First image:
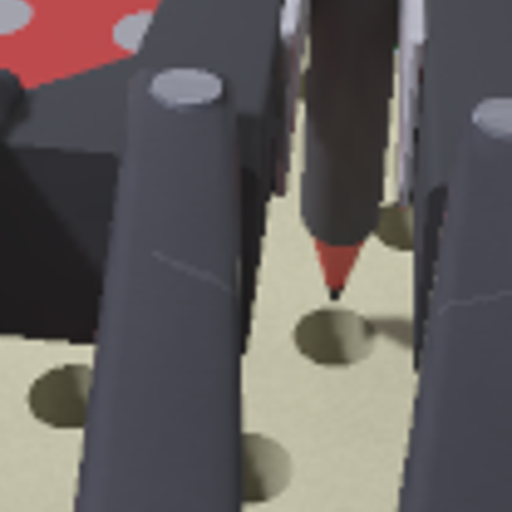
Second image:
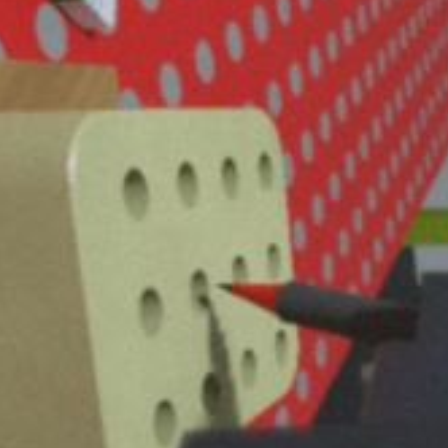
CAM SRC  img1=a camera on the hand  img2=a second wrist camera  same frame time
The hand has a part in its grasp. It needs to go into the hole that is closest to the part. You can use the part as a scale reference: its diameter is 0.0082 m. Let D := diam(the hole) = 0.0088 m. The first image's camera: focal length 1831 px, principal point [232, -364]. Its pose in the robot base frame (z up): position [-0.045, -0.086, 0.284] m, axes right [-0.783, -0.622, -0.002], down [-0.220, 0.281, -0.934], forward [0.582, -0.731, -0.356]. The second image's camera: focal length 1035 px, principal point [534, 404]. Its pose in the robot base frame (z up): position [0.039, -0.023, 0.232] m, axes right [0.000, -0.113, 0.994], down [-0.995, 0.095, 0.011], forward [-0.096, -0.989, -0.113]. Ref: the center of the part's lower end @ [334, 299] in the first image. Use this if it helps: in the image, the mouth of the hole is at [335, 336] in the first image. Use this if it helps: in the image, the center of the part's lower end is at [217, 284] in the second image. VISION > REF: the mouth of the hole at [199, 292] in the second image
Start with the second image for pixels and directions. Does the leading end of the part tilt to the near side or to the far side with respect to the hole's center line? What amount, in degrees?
Far side, 14 degrees
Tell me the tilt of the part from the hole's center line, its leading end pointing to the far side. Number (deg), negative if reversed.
14
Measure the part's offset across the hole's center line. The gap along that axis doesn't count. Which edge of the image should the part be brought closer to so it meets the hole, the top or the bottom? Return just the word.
bottom
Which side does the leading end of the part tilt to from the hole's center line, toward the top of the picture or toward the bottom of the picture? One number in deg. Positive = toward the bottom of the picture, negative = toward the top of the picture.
-11
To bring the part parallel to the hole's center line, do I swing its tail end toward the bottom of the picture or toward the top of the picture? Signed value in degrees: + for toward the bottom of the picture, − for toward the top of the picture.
-11
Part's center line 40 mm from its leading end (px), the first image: [351, 60]
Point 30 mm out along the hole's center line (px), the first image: [340, 95]
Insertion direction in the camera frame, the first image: [0.00, 0.93, 0.36]
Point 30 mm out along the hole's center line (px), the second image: [353, 292]
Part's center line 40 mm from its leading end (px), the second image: [400, 327]
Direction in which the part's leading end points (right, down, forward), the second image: [-0.92, -0.23, 0.33]
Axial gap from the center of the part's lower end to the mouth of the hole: 2.8 mm
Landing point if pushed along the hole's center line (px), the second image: [203, 285]
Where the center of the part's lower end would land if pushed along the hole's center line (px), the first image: [333, 320]
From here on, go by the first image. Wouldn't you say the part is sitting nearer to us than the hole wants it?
No
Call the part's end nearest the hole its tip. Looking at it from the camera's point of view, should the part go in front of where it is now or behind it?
front
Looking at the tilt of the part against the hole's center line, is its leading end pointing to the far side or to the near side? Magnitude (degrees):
Far side, 18 degrees
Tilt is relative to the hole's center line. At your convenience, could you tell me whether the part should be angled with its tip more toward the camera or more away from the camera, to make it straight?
Toward
